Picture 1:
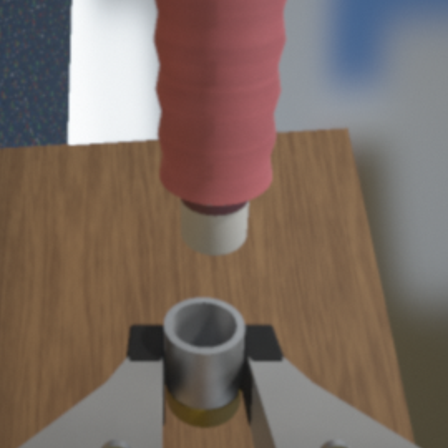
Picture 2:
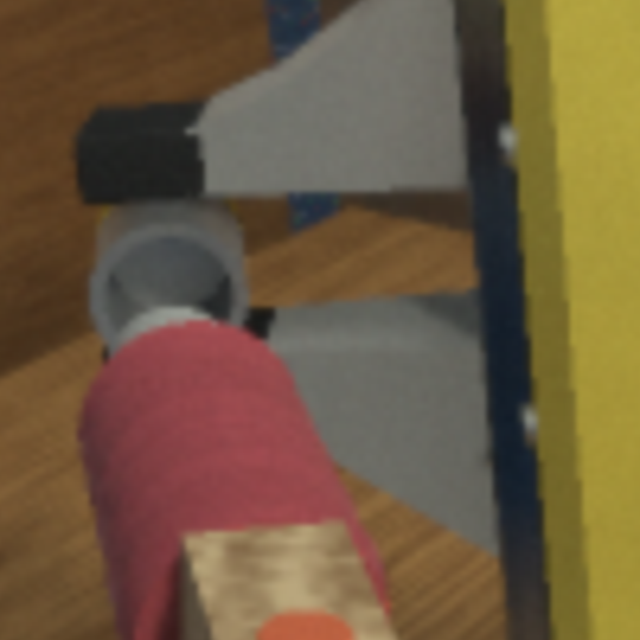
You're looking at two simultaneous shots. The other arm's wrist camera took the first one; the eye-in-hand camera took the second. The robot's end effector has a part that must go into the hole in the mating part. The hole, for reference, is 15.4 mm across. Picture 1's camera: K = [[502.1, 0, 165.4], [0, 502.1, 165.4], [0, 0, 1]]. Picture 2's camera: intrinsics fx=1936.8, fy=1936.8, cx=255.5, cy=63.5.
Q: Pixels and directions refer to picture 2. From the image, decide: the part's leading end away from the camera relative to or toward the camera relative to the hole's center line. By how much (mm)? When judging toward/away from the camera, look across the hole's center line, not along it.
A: Toward, 1.7 mm

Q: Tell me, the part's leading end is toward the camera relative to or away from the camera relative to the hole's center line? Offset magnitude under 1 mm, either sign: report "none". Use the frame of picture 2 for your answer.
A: Toward

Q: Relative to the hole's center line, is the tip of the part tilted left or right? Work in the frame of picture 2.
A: Left

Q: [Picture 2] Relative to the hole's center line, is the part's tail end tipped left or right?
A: Right

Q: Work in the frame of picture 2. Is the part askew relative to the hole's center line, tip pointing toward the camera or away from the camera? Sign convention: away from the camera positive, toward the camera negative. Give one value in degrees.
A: 0

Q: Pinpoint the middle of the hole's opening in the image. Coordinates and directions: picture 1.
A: (204, 323)

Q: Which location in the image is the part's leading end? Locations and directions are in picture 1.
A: (213, 234)

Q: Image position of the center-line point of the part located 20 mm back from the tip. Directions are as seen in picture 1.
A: (215, 154)

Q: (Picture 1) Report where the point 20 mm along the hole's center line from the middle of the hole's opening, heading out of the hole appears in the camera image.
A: (205, 252)

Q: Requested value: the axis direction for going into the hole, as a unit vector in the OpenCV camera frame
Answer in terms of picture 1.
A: [0.02, 0.91, 0.41]

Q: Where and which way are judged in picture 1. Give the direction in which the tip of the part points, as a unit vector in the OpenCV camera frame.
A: [0.03, 0.85, 0.53]

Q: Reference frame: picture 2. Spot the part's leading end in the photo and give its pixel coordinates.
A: (170, 366)

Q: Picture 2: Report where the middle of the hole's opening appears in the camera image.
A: (169, 298)

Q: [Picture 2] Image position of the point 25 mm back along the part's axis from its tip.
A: (204, 466)

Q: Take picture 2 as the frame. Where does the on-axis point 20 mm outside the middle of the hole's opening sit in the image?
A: (168, 362)

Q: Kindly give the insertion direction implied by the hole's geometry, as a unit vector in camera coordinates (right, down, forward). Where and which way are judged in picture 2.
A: [-0.04, -0.24, 0.97]

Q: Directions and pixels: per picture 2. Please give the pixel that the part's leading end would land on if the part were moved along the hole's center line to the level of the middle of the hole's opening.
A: (170, 285)

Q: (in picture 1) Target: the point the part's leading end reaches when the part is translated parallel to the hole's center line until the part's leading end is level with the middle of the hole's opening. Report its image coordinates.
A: (211, 324)

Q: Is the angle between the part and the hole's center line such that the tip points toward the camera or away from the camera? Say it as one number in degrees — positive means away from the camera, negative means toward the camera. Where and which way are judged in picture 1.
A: +8
